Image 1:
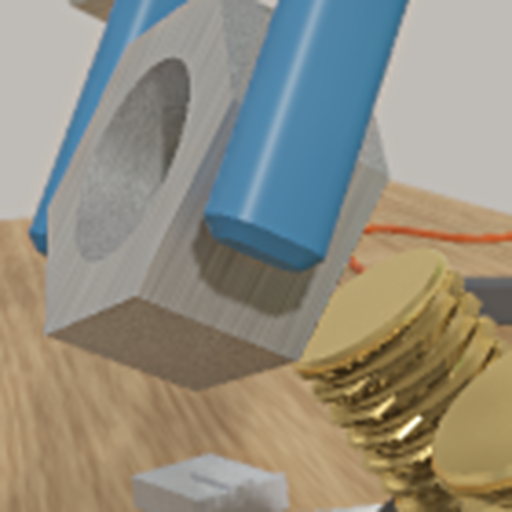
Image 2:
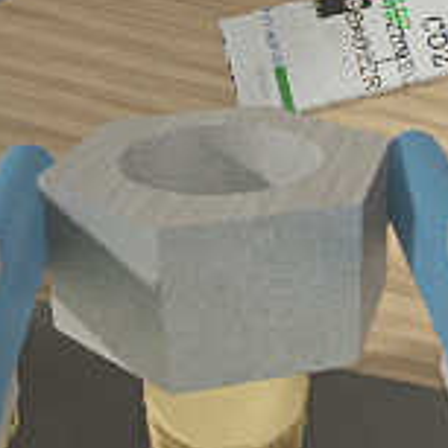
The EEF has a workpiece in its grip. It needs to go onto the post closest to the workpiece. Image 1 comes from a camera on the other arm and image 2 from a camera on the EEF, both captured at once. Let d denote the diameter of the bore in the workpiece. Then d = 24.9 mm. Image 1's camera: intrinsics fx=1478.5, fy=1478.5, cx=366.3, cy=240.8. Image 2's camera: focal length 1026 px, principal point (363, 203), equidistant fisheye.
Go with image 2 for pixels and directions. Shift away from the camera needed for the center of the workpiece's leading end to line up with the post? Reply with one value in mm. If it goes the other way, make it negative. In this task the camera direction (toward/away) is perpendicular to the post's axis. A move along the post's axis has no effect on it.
-2.9
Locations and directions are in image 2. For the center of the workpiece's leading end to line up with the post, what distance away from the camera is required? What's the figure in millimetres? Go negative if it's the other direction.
-2.9
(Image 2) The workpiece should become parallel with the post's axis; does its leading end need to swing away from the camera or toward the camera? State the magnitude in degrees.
Away, 29.9°
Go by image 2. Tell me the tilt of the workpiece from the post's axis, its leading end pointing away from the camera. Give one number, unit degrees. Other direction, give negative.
-29.9
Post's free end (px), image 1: (363, 303)
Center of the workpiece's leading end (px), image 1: (280, 226)
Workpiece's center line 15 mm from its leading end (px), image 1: (172, 177)
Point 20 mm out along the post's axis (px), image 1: (268, 173)
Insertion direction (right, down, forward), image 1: [0.56, 0.78, 0.28]
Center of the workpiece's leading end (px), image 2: (226, 305)
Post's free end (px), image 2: (226, 376)
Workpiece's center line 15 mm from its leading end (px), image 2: (221, 197)
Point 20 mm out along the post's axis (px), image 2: (227, 300)
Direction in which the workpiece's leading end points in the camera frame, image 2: [-0.02, 0.92, 0.38]
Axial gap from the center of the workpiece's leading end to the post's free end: 14.2 mm
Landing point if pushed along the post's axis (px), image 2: (225, 358)
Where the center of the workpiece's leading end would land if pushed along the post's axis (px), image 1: (347, 318)
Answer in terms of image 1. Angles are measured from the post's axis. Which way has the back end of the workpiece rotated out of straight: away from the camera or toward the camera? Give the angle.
Toward the camera, 15.4°
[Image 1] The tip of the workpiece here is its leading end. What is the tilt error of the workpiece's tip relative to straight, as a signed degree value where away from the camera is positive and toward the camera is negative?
+15.4°
